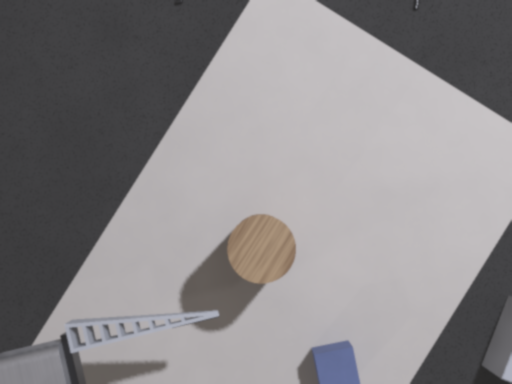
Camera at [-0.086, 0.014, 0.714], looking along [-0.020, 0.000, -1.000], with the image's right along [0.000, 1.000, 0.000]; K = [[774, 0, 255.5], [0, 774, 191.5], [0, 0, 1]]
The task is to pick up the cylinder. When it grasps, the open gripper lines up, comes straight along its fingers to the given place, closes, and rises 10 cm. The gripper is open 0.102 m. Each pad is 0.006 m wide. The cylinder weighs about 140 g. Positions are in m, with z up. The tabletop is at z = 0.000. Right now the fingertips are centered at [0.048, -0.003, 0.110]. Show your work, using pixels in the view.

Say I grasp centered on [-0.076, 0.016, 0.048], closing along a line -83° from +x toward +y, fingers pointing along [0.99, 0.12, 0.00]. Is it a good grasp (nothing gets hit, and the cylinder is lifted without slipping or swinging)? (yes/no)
Open fingertips: [199, 226] and [317, 212]
Their height above the table: 0.048 m
Way in: clear.
The fingers overlap it by 0.004 m from their tips.
They meet a corner or a slope.
That's too steep for friction to hold.
Answer: no
